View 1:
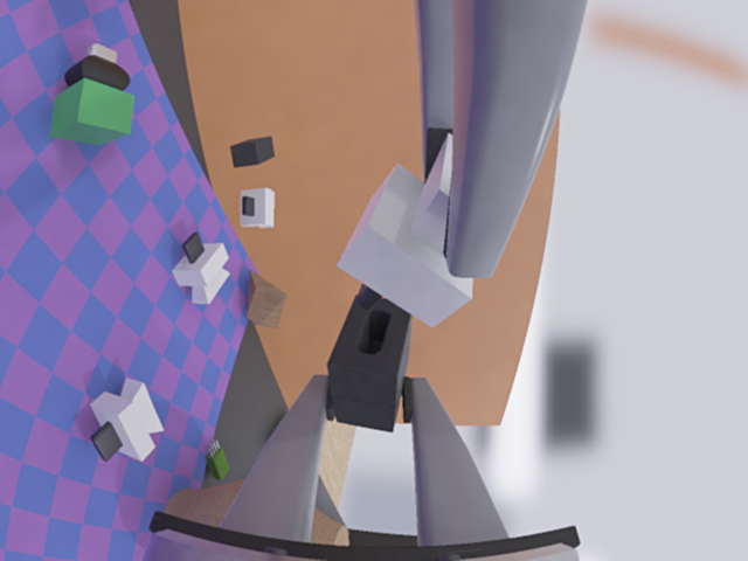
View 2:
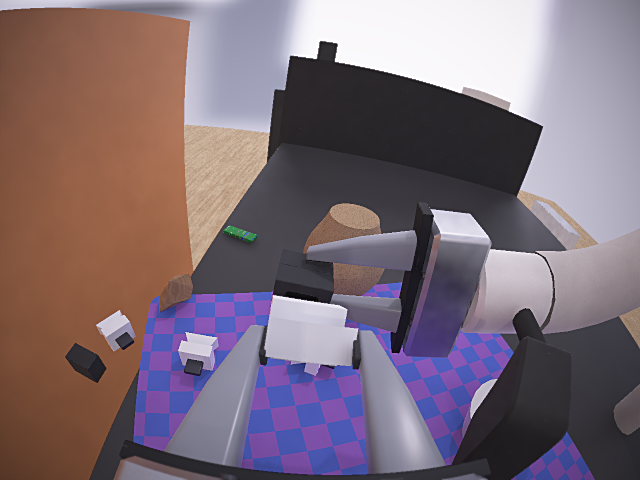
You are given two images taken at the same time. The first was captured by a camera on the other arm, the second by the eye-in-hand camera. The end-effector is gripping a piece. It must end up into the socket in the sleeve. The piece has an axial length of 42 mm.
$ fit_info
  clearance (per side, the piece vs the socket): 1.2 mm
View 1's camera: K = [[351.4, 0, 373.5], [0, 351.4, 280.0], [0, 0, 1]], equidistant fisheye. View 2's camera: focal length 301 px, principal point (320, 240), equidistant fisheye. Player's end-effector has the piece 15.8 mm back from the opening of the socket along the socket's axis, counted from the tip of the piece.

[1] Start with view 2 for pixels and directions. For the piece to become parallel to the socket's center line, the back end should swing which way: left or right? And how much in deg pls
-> 7.7 degrees left
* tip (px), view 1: (368, 287)
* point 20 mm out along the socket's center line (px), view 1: (373, 275)
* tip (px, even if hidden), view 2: (298, 321)
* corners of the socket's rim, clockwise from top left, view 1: (369, 308), (391, 311), (379, 354), (354, 350)
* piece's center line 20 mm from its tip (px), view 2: (303, 330)
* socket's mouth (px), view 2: (301, 299)
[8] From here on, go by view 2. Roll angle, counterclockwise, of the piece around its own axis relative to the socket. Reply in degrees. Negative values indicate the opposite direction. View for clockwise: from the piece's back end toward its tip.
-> +0.6
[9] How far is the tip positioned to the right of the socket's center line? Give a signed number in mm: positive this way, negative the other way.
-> -0.2
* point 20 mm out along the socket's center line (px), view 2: (298, 325)
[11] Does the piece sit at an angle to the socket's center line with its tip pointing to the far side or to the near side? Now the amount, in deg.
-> 33.5 degrees to the far side
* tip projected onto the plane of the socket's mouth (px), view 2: (300, 301)
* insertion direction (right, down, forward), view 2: [0.02, -0.47, 0.88]
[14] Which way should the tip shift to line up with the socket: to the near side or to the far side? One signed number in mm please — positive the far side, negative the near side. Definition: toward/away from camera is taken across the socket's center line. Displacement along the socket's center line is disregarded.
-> -1.4
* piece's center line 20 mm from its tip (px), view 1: (412, 241)
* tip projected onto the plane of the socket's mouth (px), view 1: (369, 329)
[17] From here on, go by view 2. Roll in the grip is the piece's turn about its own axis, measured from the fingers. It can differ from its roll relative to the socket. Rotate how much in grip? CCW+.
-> +7.2°
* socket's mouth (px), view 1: (374, 329)
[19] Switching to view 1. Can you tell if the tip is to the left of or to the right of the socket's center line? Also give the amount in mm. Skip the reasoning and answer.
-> 1.4 mm left
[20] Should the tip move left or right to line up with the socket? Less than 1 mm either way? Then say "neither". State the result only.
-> right
